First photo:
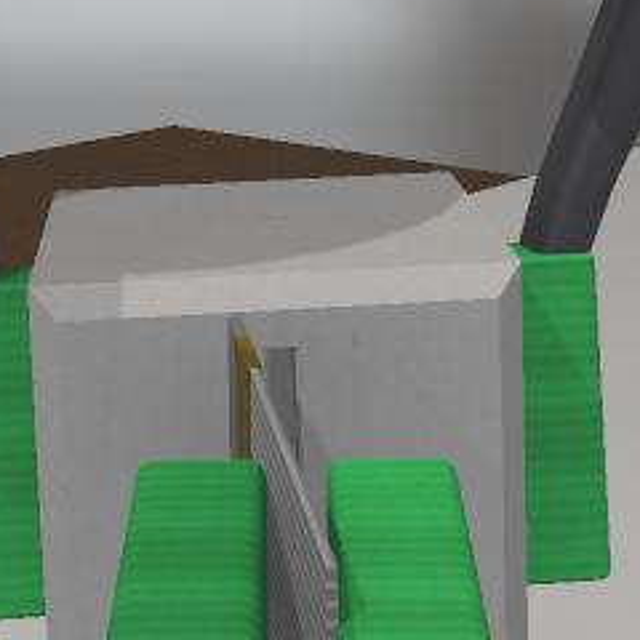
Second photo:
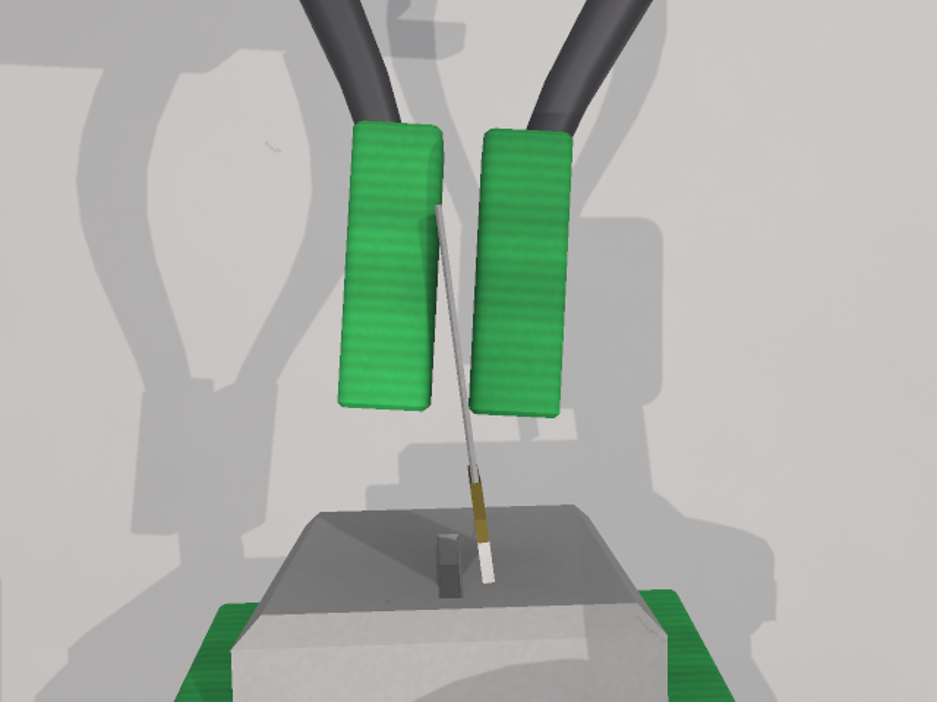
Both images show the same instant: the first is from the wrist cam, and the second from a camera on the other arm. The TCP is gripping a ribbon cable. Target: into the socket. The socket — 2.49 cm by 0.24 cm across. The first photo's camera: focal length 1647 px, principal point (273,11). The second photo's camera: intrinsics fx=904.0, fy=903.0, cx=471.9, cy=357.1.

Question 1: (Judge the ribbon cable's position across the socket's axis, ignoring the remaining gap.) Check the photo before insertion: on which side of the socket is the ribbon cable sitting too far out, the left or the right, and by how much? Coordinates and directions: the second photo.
The right, 4.2 mm

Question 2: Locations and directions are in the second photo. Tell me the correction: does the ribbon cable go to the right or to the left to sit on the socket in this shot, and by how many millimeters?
To the left, 4.2 millimeters

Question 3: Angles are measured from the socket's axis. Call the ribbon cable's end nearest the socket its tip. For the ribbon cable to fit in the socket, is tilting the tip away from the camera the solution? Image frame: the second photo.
Yes

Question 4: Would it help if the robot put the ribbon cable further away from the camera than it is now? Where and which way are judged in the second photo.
Yes

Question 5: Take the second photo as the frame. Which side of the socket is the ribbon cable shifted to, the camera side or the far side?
The camera side, 4.6 mm.

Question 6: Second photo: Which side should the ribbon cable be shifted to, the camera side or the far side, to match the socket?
The far side, 4.6 mm.

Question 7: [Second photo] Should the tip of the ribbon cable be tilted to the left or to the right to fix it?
The tip should be tilted to the left.

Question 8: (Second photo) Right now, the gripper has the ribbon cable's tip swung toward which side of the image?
Right

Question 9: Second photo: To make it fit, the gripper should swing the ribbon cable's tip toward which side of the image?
Left
